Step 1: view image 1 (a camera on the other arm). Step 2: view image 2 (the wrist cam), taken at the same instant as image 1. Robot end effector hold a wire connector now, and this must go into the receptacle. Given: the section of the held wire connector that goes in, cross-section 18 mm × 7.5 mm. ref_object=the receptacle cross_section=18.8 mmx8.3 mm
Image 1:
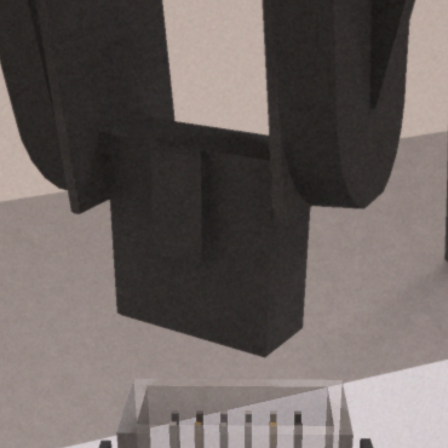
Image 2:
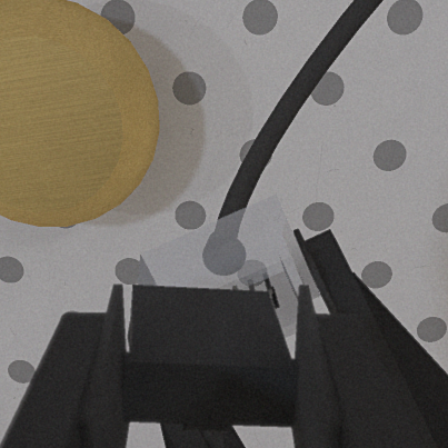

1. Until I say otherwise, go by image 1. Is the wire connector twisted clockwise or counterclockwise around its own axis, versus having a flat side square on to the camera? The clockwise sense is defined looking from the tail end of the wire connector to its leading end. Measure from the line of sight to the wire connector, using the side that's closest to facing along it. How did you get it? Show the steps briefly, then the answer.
Across its leading end, its midline runs from (139, 303) to (285, 344)
Square to the camera, that would run from (121, 323) to (295, 323)
So it's rolled about 33° clockwise
=> Clockwise
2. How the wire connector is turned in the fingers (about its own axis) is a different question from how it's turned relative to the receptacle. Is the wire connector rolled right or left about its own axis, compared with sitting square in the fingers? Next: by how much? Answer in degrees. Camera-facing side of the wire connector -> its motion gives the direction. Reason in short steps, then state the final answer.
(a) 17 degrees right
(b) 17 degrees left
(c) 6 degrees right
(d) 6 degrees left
Across its leading end, its midline runs from (139, 303) to (285, 344)
Square in the fingers, that would run from (134, 306) to (288, 341)
So it's rolled about 6° left
=> d
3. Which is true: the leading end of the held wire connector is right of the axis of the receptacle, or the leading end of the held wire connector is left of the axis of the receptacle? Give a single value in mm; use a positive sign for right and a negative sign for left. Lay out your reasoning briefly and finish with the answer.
Leading end at (208, 323), receptacle at (235, 404)
Gap along the axis ≈ 6.1 mm
Pushed straight in, it lands at (209, 376)
Its miss has a component of 25.7 px left
Scale that way ≈ 9.7 px/mm
Offset = 25.7 / 9.7 = 2.6 mm
=> -2.6
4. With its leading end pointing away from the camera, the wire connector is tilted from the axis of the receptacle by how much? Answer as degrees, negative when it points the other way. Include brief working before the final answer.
Leading end at (208, 323)
10 mm back along its center line: (208, 229)
If it were straight, that would be at (206, 228)
The difference has a component of 1.7 px closer to the camera
At about 2.79 px/mm, that's 1.7 / 2.79 = 0.6 mm
Its tail end leans asin(0.6 / 10) = 3° that way, so its leading end points farther from the camera
=> +3
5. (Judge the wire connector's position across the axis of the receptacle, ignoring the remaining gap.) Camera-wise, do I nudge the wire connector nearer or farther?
nearer
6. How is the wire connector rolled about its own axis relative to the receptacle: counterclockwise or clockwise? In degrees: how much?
30 degrees clockwise
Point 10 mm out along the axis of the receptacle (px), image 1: (235, 310)
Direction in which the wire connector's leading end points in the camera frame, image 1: [-0.01, 0.87, 0.50]
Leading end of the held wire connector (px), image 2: (198, 311)
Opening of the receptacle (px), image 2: (234, 320)
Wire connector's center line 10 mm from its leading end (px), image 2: (204, 352)
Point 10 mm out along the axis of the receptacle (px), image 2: (240, 356)
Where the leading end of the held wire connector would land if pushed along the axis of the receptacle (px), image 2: (197, 291)
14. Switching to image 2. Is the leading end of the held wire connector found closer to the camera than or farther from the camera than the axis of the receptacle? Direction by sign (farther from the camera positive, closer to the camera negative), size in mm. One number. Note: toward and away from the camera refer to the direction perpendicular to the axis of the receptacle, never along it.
-5.2
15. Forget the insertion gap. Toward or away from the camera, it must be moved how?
Away from the camera
